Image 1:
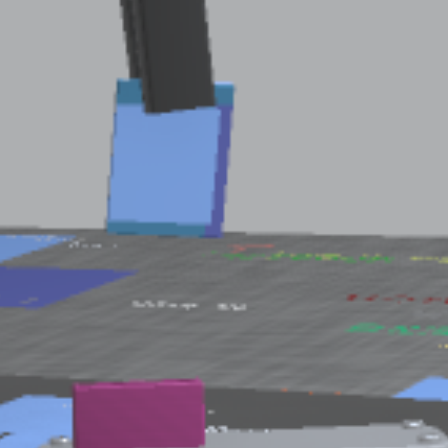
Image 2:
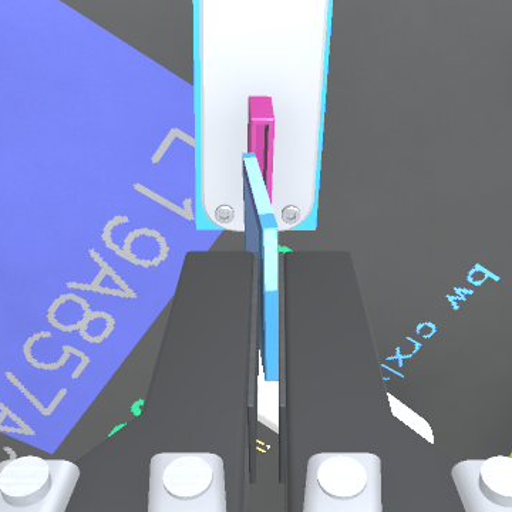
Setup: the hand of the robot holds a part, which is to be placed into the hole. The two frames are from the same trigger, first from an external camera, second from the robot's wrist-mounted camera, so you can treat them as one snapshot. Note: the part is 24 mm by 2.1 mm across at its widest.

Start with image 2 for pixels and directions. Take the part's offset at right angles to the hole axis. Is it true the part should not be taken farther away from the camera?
No
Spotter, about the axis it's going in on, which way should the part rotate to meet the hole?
Clockwise
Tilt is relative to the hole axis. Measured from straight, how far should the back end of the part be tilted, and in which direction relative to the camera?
5°, away from the camera
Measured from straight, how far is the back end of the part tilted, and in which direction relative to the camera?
5°, toward the camera
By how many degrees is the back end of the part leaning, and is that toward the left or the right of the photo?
4°, toward the right.
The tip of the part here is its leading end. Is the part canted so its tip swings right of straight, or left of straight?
Left
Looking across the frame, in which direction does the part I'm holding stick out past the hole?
To the left.
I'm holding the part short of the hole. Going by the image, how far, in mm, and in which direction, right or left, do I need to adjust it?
2.7 mm, right
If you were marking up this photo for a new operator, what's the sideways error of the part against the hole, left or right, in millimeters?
Left, 2.7 mm
